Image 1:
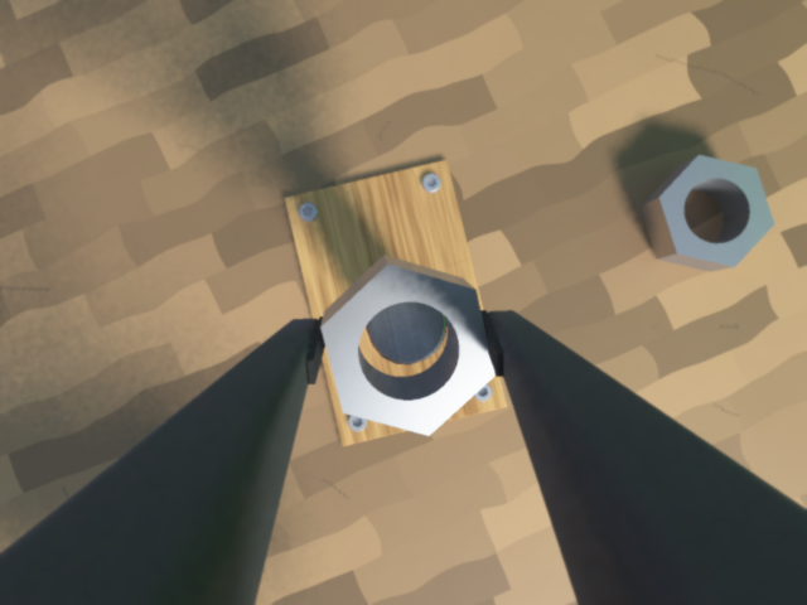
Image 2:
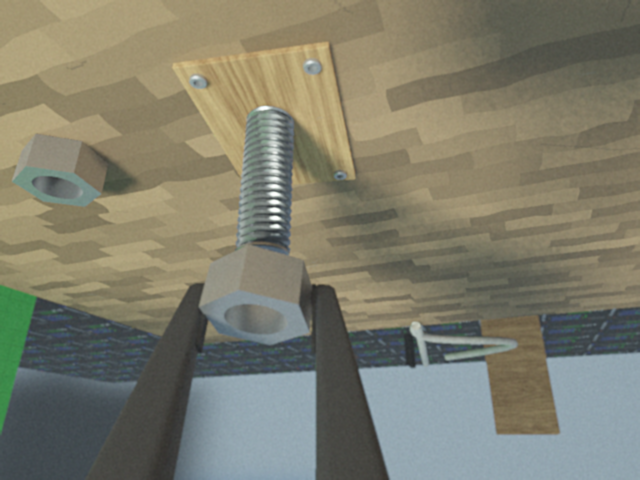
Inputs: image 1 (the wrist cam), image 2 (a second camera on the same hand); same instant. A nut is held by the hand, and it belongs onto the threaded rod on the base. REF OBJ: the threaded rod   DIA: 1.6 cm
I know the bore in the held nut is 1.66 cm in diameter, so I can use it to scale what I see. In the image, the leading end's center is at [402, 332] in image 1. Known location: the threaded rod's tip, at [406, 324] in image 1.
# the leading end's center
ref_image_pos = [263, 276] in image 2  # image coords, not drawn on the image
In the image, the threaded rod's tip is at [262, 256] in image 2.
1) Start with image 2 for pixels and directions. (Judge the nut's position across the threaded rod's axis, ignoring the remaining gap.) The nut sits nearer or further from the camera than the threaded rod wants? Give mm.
Nearer, 1.7 mm.
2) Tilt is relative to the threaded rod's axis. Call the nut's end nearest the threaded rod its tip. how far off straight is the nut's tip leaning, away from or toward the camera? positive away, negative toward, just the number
+13°
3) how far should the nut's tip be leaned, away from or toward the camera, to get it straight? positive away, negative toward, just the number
-13°
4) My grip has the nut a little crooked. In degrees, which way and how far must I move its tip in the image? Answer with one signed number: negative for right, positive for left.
6°
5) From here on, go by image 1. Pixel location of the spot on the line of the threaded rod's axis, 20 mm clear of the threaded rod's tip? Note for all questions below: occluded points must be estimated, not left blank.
[406, 322]
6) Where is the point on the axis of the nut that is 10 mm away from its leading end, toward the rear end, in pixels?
[407, 346]
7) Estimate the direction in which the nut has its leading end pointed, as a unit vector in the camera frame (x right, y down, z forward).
[-0.08, -0.18, 0.98]
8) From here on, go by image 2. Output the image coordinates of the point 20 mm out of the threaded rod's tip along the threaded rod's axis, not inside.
[258, 325]
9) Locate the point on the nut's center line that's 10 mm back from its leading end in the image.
[257, 307]
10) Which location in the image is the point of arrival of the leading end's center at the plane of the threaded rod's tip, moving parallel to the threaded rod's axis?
[264, 253]
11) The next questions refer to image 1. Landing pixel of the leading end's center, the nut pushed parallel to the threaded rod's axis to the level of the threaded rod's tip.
[402, 332]
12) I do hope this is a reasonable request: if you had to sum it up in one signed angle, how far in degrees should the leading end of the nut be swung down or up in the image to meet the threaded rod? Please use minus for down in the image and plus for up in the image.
-13°
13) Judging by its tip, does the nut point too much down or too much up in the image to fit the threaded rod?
up
